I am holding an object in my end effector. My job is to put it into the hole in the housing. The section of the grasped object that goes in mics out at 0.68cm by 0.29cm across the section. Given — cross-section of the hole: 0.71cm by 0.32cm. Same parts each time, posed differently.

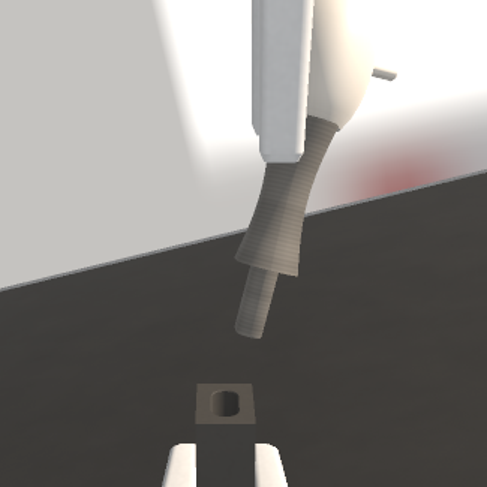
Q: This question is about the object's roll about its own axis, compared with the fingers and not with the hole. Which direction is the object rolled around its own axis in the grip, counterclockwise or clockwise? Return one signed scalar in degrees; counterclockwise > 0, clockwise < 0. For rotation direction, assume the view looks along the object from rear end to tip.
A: -2
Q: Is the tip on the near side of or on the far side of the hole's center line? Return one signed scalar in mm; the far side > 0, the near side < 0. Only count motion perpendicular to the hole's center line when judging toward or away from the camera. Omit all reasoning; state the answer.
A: -2
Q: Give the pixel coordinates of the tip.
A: (247,333)

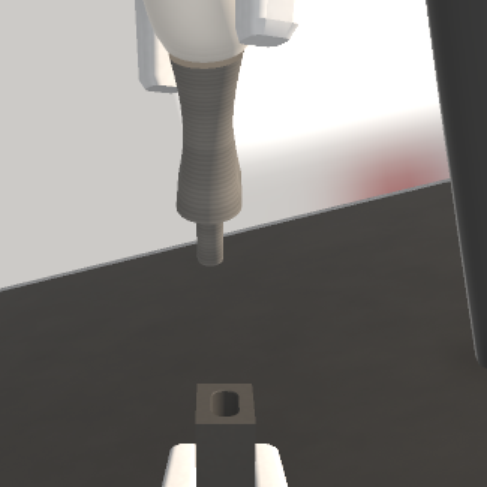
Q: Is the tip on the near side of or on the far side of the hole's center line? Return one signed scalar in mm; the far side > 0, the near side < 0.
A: 0
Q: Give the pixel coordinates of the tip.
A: (210,249)

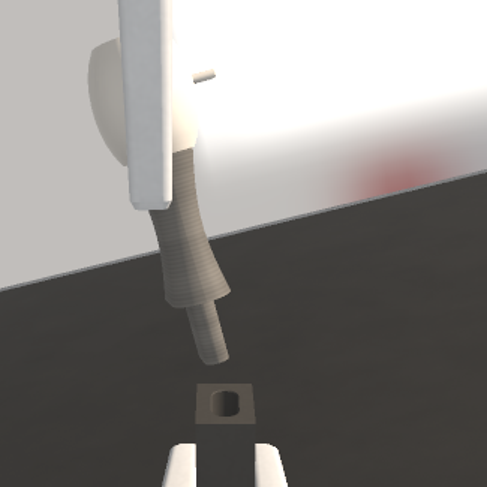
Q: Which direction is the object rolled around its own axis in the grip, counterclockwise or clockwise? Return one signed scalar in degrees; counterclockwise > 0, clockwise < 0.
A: 8
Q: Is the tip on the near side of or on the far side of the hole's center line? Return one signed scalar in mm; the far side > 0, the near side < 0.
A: 0
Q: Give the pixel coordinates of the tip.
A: (213,357)

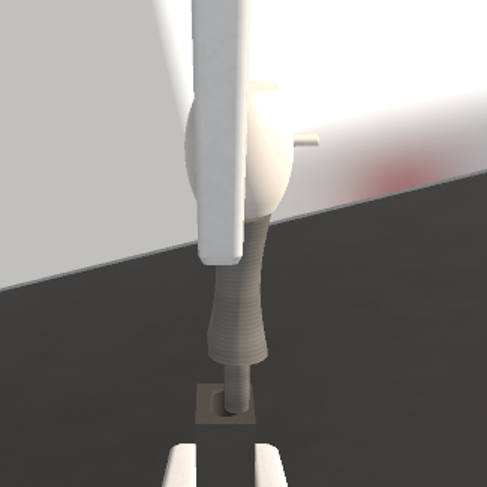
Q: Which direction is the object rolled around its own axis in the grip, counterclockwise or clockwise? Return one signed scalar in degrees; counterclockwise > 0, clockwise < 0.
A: 0
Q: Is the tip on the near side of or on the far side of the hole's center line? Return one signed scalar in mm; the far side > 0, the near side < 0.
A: 0
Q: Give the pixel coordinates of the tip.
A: (236,400)

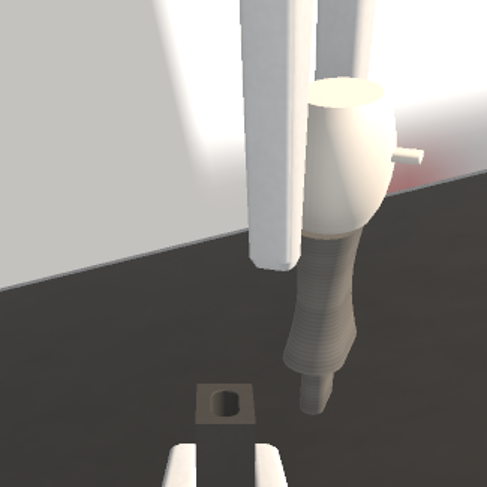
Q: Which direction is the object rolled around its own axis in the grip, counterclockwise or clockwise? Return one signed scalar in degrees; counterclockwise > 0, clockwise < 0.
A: 5
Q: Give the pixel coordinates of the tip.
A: (315,399)

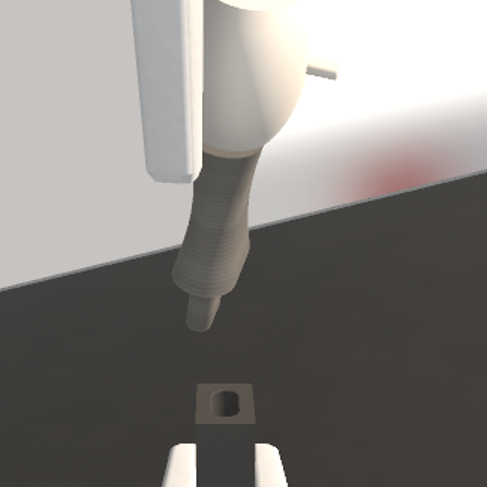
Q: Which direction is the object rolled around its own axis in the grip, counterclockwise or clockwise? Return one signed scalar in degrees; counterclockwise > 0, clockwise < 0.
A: 3
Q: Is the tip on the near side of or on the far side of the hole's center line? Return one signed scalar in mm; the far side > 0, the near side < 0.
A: -2
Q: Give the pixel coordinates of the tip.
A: (202,313)
